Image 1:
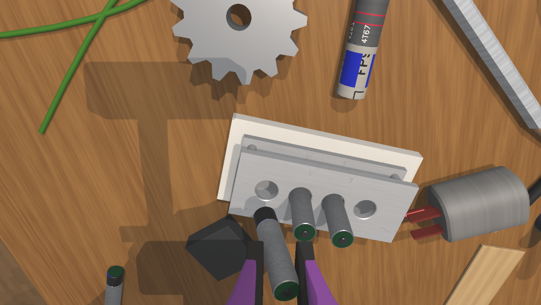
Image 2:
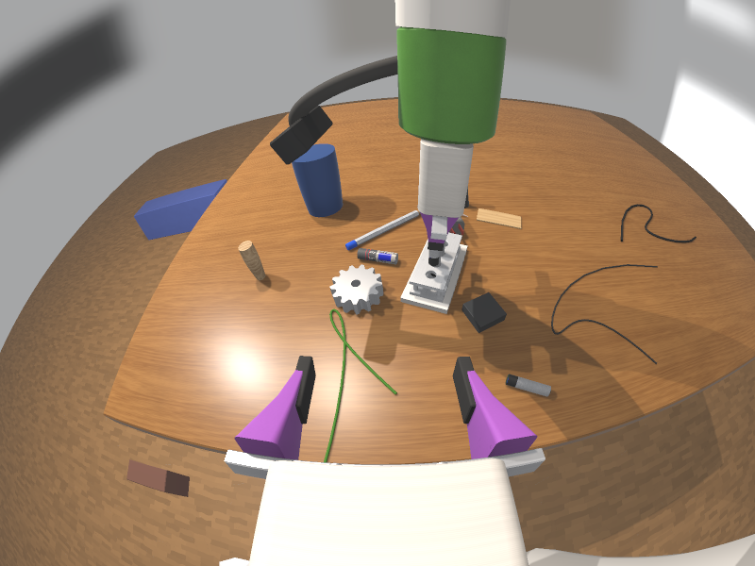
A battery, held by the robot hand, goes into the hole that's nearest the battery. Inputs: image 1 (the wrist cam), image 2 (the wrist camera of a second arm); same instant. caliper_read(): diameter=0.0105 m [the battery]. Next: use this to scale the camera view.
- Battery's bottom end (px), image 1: (264, 215)
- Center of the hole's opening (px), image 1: (266, 191)
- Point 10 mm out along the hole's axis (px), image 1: (266, 202)
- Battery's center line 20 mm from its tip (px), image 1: (273, 244)
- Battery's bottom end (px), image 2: (433, 263)
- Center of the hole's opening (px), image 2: (431, 274)
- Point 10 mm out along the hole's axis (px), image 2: (431, 267)
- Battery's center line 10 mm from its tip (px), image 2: (434, 255)
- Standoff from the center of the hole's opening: 17.4 mm
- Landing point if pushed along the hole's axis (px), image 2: (432, 275)
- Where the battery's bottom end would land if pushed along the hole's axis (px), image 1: (264, 194)
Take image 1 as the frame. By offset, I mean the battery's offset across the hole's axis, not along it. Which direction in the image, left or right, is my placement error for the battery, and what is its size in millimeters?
Left, 0.9 mm
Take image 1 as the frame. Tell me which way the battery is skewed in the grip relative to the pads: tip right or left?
Left
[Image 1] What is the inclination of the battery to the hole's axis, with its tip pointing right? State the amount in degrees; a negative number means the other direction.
-12
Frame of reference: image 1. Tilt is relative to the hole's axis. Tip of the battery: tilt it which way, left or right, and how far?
12° to the right
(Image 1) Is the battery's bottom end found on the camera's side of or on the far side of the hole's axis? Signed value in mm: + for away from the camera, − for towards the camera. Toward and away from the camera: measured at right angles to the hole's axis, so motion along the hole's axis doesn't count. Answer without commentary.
1.9
